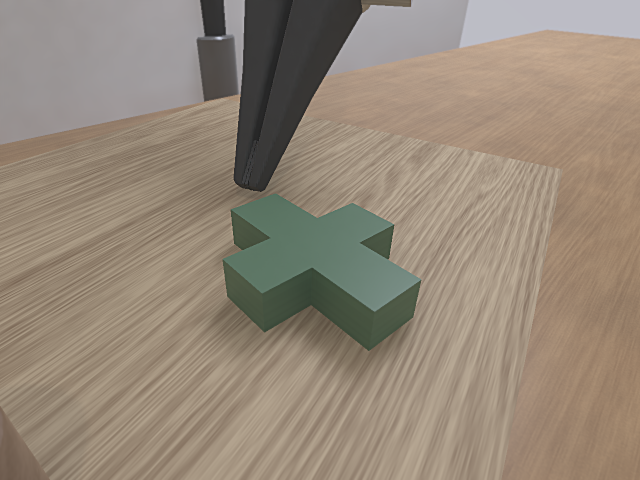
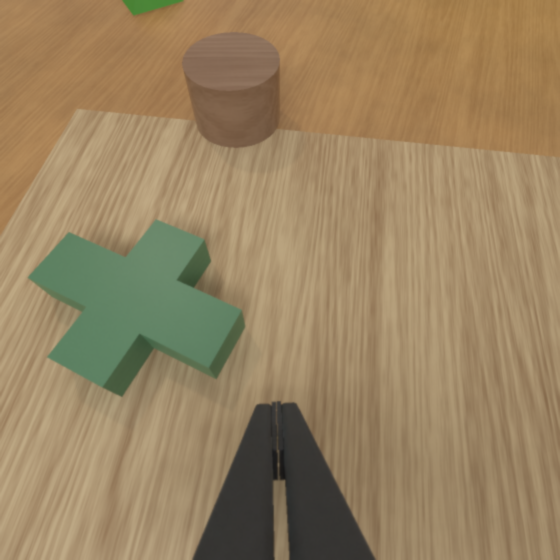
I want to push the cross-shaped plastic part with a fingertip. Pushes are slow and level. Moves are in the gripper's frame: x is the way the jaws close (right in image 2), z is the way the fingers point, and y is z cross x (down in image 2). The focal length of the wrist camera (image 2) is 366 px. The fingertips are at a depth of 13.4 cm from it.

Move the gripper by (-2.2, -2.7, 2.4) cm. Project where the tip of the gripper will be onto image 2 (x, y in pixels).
(219, 324)

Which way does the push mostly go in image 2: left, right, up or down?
up

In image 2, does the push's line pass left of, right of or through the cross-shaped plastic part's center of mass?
Right of it

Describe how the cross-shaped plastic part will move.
It slides, and turns counterclockwise by about 10° (seen from above).

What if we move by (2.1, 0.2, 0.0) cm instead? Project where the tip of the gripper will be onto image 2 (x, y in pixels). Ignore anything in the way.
(333, 417)
